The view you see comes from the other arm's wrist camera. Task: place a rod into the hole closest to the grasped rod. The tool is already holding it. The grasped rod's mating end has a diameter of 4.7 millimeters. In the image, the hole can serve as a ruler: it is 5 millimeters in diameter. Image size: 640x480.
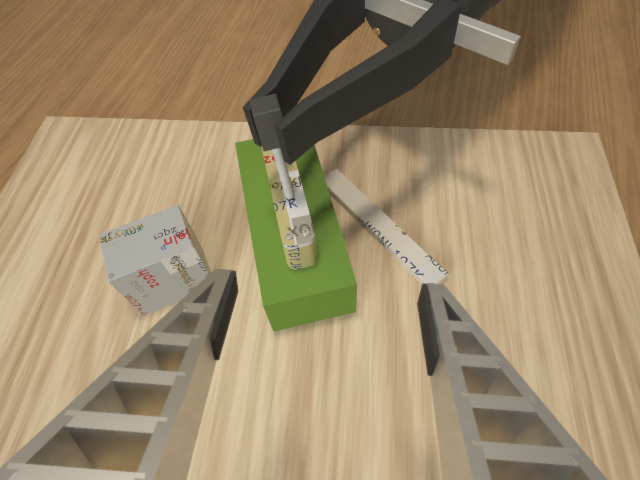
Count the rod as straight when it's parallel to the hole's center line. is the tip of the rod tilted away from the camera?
no

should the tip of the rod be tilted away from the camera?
yes

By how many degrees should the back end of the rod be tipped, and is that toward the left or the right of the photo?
4°, toward the right.

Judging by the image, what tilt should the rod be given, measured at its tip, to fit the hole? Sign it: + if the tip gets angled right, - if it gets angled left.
-4°

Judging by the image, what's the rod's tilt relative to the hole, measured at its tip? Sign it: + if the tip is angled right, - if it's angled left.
4°
